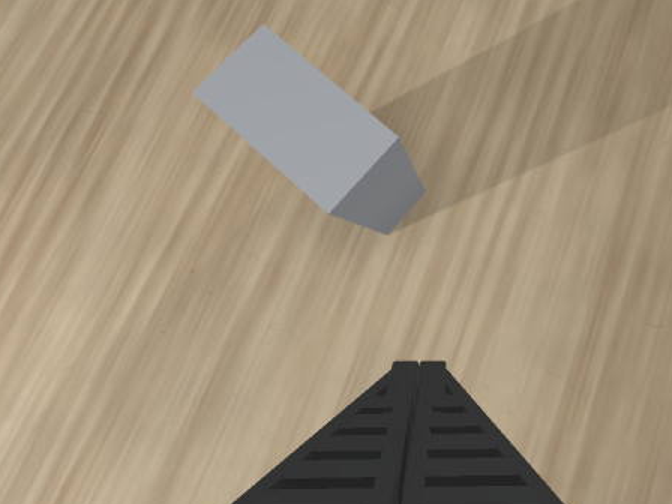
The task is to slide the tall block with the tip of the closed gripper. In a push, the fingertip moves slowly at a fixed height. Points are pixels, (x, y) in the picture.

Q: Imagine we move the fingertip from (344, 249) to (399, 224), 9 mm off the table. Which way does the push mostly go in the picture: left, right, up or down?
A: right

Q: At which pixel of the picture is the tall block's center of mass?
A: (340, 155)

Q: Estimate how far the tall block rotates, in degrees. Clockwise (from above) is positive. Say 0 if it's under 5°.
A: -19
